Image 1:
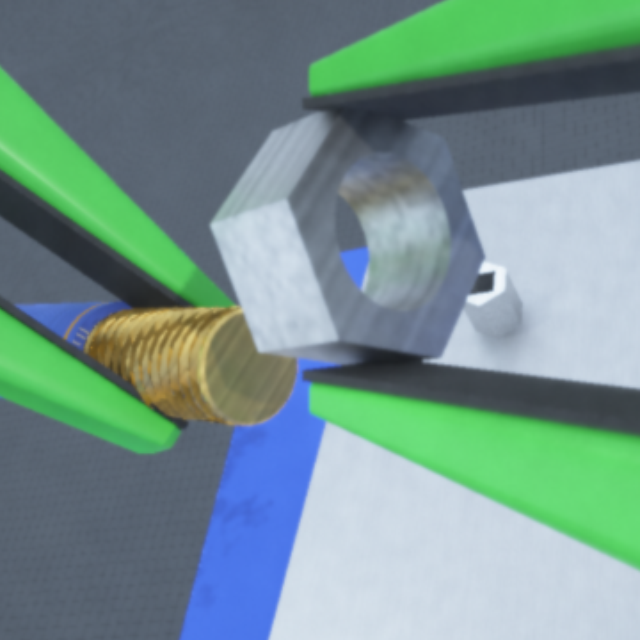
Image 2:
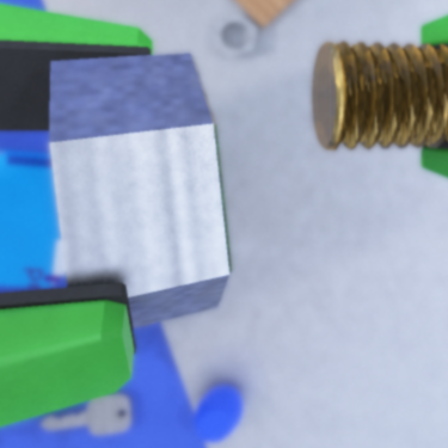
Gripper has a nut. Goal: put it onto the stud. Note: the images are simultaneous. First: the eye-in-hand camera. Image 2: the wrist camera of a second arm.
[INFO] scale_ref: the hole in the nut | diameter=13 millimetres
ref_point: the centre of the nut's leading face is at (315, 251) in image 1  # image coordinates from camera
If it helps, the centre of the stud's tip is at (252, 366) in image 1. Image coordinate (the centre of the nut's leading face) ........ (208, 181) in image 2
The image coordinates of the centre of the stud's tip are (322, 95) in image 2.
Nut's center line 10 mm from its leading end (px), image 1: (394, 231)
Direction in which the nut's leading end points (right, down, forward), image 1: [-0.69, 0.16, 0.70]
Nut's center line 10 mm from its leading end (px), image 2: (71, 202)
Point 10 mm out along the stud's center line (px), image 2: (220, 95)
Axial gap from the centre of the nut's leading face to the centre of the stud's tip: 11.7 mm
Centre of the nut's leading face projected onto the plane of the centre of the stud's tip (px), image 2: (342, 173)
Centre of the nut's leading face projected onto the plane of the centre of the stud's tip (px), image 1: (239, 258)
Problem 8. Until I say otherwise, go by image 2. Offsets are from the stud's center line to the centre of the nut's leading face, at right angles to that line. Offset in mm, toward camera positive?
7.2 mm
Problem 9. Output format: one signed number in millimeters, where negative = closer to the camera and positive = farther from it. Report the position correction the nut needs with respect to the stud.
7.2
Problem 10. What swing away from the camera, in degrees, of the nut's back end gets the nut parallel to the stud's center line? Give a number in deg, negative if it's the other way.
2
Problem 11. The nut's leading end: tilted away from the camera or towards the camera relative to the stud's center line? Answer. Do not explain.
Away
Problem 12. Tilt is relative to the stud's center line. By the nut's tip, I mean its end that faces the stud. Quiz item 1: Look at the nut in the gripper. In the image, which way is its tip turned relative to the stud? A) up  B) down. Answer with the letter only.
A
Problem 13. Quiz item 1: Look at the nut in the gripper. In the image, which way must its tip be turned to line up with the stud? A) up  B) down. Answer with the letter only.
B
